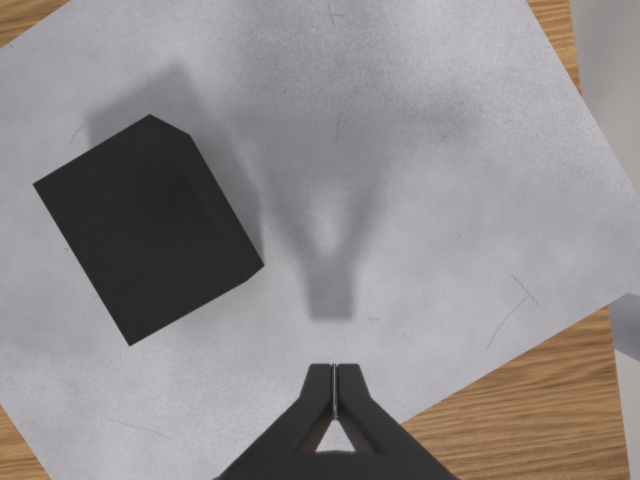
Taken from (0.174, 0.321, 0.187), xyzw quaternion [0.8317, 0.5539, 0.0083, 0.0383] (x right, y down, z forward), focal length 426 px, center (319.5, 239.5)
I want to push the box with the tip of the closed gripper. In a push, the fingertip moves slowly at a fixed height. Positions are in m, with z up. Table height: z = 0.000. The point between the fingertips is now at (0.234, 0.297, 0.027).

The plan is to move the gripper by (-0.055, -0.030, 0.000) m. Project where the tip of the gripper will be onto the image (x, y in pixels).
(207, 274)

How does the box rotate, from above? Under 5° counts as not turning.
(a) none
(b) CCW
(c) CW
a
